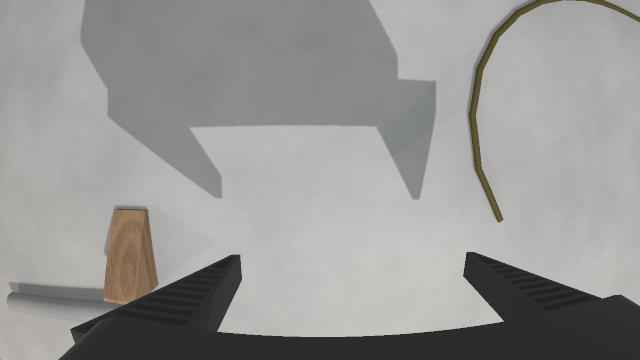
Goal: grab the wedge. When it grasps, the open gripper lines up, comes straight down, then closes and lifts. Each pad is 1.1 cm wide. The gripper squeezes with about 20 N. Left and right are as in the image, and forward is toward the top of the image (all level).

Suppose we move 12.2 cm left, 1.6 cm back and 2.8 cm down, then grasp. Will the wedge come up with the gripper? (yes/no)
yes
